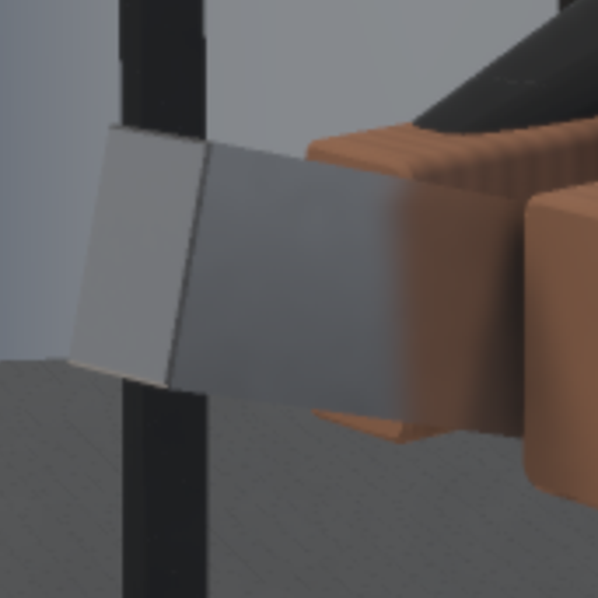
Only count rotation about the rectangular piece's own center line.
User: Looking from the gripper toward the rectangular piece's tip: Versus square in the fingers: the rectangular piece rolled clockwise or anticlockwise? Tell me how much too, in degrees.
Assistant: 3 degrees clockwise
